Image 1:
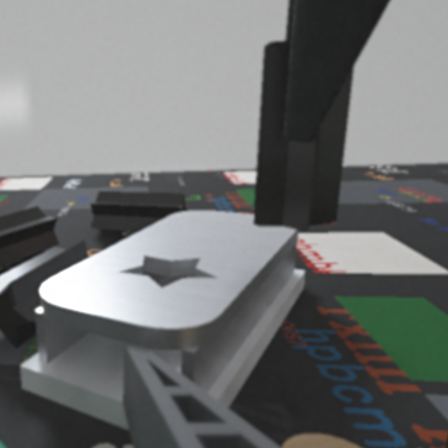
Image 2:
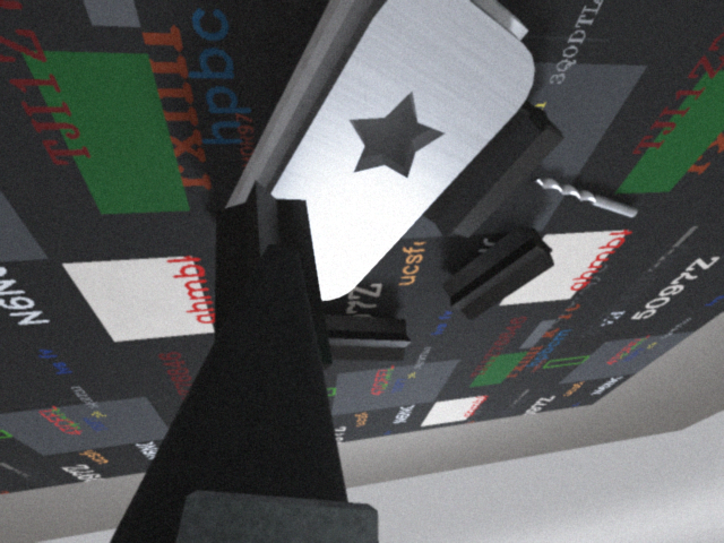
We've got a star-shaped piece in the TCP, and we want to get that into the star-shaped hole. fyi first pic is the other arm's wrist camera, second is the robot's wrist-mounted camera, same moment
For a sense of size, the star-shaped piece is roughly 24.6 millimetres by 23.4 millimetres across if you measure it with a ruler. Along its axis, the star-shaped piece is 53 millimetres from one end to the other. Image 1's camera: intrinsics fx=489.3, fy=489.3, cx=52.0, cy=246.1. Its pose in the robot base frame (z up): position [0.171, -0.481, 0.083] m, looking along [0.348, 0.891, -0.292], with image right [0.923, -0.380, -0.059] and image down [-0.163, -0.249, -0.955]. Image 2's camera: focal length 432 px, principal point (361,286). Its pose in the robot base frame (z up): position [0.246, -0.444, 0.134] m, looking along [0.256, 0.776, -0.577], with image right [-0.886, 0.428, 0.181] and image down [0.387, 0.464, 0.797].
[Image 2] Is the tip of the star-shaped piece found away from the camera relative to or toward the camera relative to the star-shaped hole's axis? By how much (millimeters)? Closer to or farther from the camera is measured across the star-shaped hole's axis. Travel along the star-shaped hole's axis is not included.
7.6 mm away

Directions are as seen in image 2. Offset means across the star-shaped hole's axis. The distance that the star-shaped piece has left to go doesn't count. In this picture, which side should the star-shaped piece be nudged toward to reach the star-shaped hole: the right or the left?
It should be nudged toward the right.

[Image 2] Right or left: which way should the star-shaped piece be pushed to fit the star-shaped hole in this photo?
It should be pushed to the right.

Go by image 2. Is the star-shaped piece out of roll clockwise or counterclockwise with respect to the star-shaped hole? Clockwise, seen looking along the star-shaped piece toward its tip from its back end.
Counterclockwise

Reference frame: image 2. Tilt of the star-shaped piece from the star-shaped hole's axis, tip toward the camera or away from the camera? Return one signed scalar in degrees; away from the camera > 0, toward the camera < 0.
0

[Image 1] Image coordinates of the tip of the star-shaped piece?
(289,222)

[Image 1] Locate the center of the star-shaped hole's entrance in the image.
(167,269)

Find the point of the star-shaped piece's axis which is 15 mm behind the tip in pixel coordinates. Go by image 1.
(293,174)

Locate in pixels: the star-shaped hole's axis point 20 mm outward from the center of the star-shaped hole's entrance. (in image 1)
(168,204)

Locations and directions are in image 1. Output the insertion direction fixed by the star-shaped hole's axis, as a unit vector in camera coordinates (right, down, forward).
[0.06, 0.95, 0.29]

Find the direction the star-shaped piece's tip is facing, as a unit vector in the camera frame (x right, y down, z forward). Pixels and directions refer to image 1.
[0.06, 0.95, 0.30]

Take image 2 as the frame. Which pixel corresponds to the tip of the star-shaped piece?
(264,213)

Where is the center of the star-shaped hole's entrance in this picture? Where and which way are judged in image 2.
(393,141)

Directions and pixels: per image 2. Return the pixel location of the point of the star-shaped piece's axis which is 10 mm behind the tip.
(266,238)

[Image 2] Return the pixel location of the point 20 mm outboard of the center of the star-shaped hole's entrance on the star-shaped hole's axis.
(410,188)

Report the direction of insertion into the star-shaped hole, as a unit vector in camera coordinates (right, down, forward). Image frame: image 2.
[-0.18, -0.80, 0.58]

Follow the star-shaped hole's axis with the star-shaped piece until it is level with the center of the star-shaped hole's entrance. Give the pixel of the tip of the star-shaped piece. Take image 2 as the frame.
(262,189)

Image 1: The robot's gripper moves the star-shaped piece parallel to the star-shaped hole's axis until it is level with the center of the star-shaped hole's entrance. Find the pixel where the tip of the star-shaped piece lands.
(286,252)
